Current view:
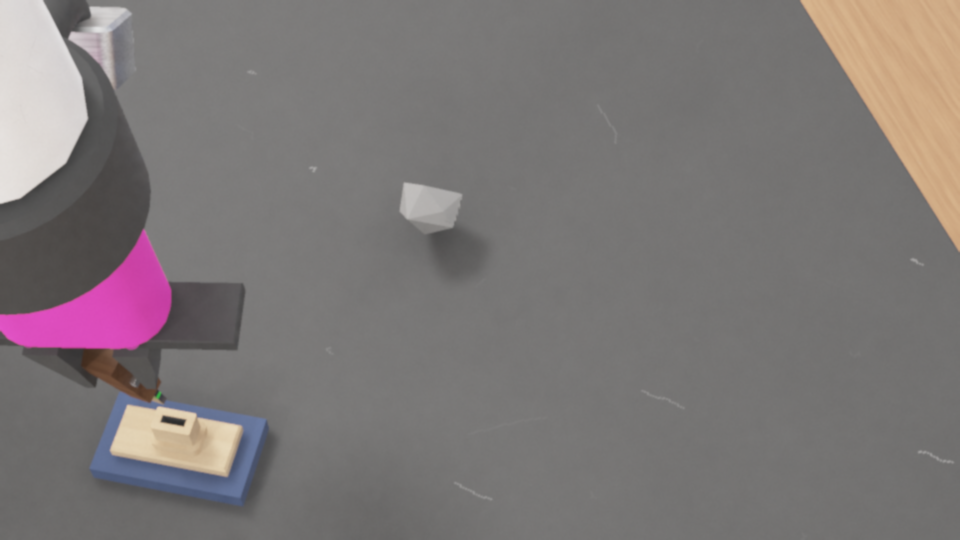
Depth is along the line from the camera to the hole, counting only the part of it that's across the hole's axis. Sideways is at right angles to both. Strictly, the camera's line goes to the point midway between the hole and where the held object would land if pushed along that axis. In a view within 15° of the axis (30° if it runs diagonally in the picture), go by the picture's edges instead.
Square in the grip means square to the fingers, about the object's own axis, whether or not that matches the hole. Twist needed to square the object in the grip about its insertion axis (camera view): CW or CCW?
CCW

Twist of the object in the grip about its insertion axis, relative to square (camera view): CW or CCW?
CW

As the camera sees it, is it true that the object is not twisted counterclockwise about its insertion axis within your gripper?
Yes

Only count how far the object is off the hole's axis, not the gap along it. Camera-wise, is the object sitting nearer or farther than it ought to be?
nearer

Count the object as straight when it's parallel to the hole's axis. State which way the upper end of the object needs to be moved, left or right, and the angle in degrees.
Right, 13.4 degrees

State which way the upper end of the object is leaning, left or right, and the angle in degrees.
Left, 13.4 degrees

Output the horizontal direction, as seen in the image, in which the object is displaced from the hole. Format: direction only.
left

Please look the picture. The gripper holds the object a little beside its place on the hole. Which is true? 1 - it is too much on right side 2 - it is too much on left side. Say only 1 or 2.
2

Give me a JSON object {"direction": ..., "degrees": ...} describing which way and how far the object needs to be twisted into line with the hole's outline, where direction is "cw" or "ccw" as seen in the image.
{"direction": "ccw", "degrees": 11.7}

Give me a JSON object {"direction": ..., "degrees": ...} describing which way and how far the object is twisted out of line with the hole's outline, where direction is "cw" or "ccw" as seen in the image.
{"direction": "cw", "degrees": 11.7}
